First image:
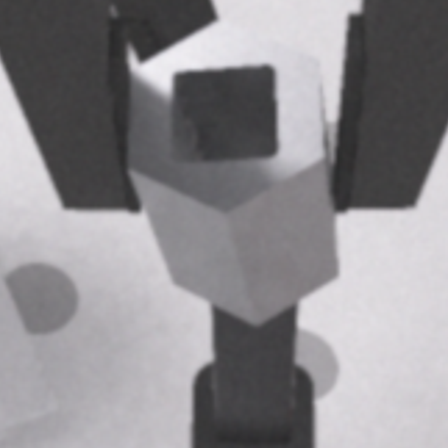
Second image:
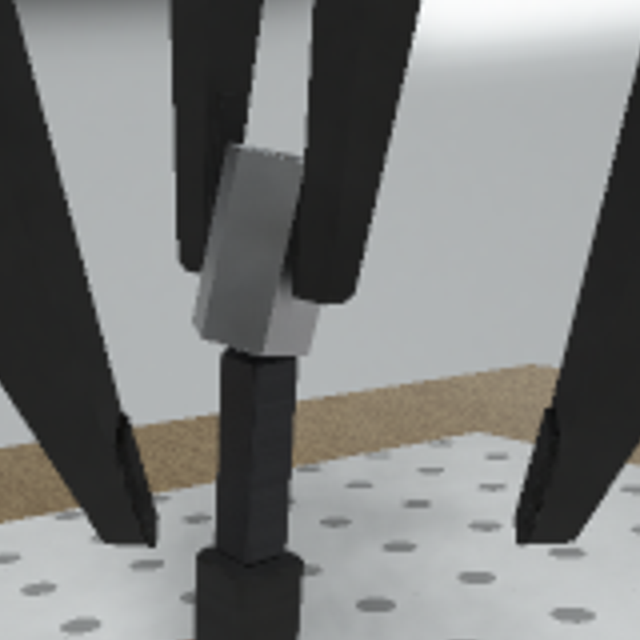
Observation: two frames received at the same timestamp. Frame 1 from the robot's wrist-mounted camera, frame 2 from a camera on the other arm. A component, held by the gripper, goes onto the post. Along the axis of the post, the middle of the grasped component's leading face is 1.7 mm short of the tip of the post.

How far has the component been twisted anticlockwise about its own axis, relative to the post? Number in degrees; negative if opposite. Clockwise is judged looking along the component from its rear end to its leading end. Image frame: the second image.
1

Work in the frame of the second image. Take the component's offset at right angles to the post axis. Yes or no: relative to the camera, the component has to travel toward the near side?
No

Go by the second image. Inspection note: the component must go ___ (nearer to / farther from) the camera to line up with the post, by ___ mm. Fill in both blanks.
Farther from, 1.7 mm

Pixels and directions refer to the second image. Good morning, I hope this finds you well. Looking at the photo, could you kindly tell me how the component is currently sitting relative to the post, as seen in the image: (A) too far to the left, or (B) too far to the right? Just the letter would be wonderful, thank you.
A

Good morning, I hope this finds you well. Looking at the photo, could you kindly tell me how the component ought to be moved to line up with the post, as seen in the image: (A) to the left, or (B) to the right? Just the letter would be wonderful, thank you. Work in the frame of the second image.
B

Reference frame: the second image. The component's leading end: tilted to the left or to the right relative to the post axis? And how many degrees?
left, 10°

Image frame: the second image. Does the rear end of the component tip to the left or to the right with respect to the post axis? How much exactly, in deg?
right, 10°

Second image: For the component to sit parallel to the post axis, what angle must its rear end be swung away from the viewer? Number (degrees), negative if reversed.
-1

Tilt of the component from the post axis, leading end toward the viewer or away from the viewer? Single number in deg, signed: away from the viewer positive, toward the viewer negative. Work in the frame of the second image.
-1
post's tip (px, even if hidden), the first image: [254, 266]
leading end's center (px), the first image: [254, 238]
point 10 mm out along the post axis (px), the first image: [255, 217]
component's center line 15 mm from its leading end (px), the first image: [240, 179]
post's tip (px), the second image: [260, 348]
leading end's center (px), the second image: [248, 339]
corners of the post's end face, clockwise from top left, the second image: [226, 346], [262, 340], [293, 350], [257, 356]
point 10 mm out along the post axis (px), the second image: [262, 287]
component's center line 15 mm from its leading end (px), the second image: [269, 248]
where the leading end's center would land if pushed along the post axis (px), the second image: [248, 350]
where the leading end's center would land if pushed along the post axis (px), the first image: [254, 246]

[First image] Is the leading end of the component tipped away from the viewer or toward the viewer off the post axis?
away
